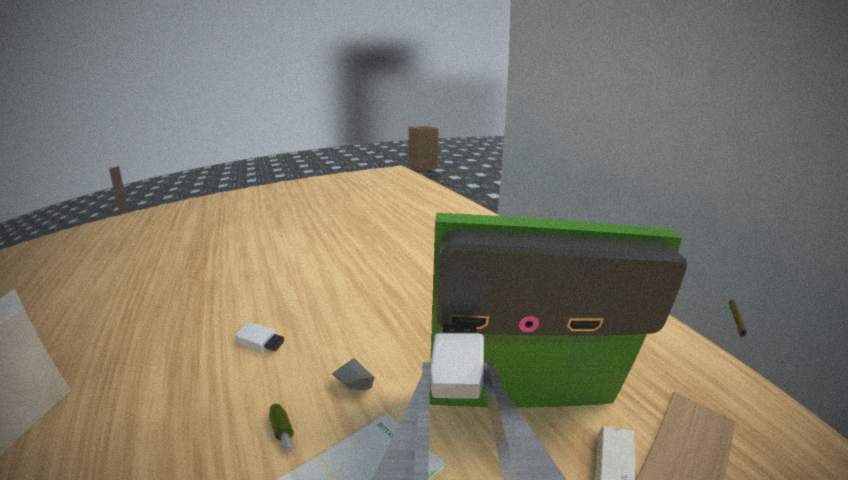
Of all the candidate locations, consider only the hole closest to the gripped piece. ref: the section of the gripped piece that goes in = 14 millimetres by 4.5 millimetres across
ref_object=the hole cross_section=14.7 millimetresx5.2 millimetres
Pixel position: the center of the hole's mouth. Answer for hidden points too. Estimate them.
[468, 322]

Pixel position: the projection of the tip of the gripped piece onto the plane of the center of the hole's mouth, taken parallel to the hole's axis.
[460, 327]

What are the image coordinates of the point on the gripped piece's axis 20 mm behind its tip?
[457, 360]

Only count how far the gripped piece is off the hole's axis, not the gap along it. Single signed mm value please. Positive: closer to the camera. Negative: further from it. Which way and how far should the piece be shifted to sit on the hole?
3

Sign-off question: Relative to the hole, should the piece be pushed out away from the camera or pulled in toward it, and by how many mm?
In toward the camera, 3 mm

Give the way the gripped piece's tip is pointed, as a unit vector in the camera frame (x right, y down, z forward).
[0.12, -0.43, 0.90]

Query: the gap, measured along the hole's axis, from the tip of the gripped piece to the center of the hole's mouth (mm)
0

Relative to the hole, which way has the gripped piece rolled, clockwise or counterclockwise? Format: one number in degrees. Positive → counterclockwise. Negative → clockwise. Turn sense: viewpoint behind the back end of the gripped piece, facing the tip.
+5.0

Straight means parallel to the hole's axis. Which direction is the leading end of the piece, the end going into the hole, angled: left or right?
right

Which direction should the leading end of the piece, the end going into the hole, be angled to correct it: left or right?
left

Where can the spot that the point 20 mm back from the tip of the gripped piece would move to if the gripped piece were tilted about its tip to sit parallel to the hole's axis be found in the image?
[459, 360]
